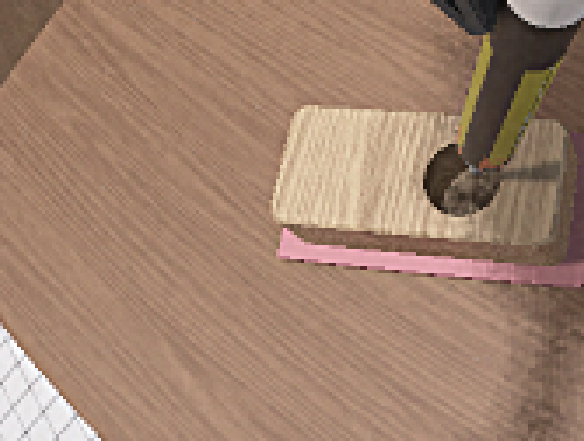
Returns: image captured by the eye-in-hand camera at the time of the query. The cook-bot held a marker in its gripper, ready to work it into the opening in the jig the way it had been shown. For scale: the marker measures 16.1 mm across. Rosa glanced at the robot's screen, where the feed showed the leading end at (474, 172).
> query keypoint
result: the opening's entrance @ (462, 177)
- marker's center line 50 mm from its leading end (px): (497, 110)
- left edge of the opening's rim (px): (424, 176)
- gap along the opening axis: 5 mm
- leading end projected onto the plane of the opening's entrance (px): (477, 178)
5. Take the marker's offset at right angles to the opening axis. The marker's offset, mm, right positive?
5 mm
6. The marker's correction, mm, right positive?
-5 mm
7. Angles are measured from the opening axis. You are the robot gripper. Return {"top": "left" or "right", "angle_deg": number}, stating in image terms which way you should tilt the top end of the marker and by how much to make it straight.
{"top": "left", "angle_deg": 21}
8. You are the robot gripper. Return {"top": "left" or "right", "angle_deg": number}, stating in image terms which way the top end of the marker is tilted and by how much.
{"top": "right", "angle_deg": 21}
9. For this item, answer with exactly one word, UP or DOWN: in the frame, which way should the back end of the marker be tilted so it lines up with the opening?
UP
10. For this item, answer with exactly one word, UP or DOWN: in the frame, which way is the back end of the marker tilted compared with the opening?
DOWN
